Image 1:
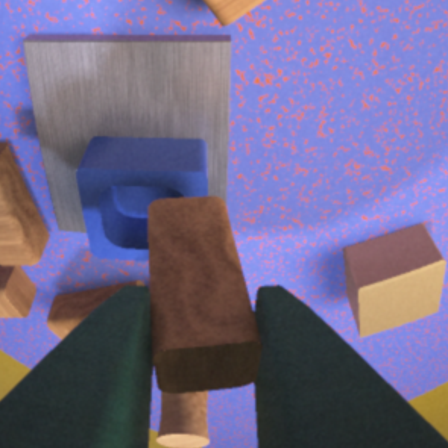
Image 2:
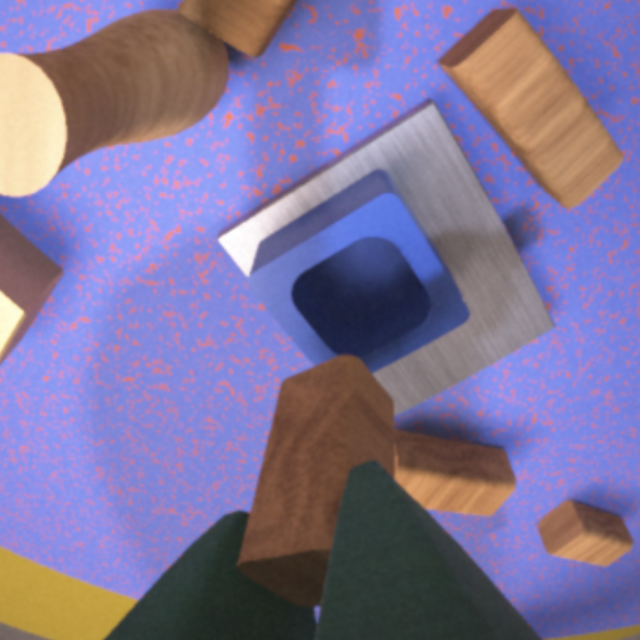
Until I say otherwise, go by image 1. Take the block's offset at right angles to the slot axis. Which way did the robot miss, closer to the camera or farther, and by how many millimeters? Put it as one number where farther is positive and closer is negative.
-12 mm

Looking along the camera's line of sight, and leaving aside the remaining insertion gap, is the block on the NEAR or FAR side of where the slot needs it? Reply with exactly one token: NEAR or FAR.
NEAR

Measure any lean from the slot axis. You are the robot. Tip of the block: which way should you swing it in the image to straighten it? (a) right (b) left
a

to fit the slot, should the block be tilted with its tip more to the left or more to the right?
right

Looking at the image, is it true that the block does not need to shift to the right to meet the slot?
Yes
